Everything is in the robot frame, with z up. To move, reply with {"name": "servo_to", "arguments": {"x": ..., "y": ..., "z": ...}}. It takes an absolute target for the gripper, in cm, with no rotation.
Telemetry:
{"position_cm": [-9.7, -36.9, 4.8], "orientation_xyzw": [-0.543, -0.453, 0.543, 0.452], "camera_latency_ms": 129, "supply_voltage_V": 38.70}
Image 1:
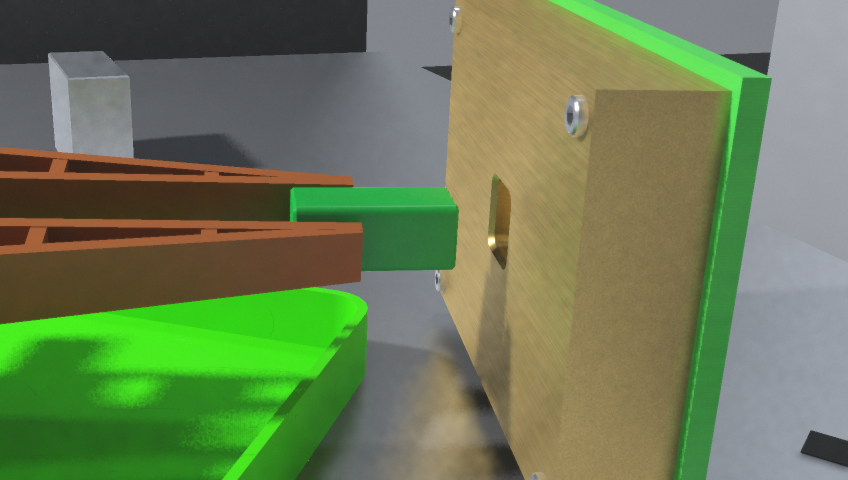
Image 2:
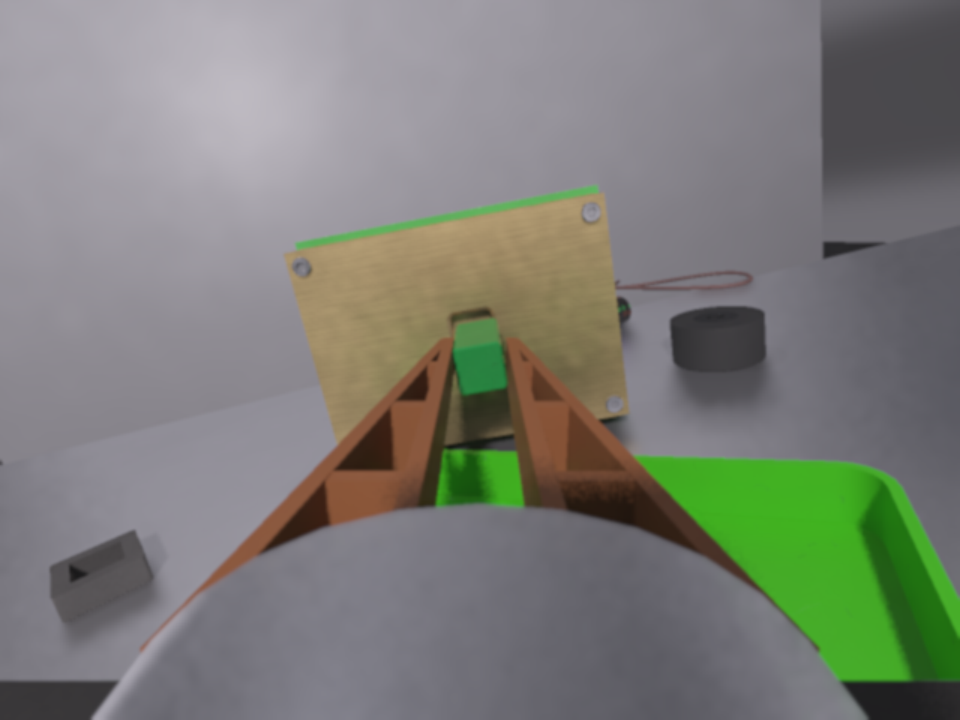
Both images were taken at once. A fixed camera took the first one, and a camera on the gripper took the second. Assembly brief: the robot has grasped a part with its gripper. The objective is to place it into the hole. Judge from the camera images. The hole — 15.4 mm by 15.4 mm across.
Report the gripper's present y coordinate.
-36.9 cm
